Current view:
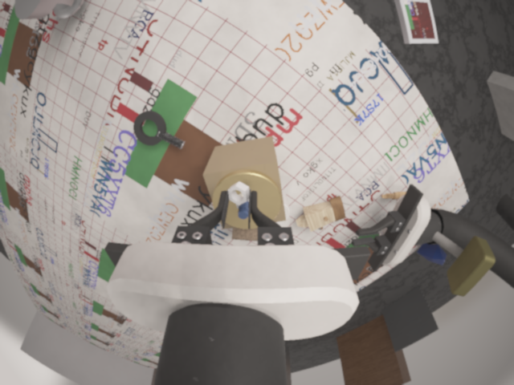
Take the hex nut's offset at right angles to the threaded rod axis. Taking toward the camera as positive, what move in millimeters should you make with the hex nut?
-24.6 mm
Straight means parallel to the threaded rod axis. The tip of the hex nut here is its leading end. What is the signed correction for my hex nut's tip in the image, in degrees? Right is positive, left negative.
-20°
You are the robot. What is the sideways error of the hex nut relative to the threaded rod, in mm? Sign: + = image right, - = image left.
-2.9 mm
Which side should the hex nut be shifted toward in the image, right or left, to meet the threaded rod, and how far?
Right, 2.9 mm
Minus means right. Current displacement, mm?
2.9 mm
